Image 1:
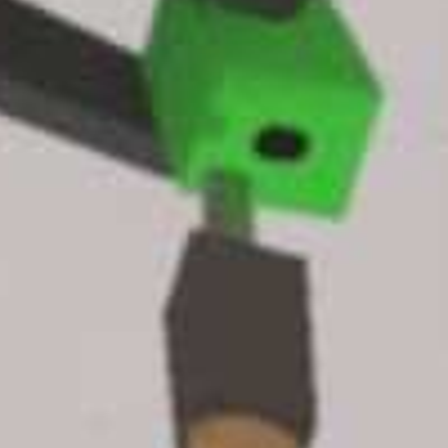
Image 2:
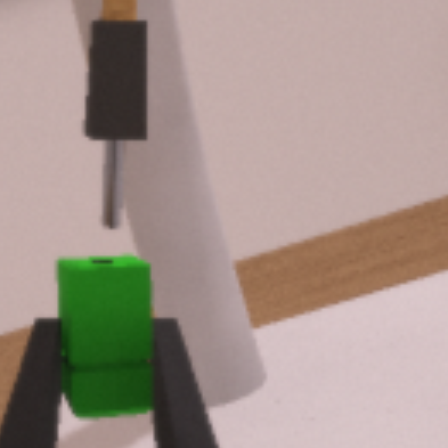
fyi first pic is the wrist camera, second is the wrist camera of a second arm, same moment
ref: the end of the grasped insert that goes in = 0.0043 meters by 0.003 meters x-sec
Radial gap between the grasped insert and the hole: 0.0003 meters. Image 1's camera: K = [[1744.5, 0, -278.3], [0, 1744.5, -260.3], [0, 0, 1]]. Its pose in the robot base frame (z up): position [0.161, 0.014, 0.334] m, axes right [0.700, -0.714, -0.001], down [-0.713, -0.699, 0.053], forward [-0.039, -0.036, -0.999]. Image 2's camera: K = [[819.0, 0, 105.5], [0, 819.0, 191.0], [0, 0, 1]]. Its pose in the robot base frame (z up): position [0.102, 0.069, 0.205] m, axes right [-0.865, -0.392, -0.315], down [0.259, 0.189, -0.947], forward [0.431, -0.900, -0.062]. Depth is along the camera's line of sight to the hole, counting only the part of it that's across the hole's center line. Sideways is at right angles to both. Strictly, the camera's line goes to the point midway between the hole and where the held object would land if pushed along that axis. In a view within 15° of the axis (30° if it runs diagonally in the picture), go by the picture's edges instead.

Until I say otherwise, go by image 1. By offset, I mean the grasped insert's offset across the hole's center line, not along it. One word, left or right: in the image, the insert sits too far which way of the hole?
left

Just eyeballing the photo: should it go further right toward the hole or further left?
It should go further right.

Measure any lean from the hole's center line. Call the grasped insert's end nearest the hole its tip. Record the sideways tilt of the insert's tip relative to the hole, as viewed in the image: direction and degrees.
Right, 8°

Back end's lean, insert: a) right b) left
b

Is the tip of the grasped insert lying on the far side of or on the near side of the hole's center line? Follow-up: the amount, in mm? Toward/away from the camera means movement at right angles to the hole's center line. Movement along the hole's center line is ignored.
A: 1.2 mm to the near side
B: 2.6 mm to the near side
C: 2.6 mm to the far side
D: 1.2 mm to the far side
B
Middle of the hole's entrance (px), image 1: (281, 144)
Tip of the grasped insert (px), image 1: (225, 181)
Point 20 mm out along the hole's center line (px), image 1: (343, 289)
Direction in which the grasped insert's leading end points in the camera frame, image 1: [0.22, -0.34, 0.92]
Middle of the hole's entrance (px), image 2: (101, 261)
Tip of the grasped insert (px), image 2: (111, 225)
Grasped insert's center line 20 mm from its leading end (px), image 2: (115, 97)
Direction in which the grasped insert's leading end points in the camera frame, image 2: [-0.03, 0.98, 0.17]
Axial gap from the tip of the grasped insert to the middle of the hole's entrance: 6.3 mm
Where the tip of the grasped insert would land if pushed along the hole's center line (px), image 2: (112, 265)
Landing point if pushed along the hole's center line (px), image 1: (210, 140)
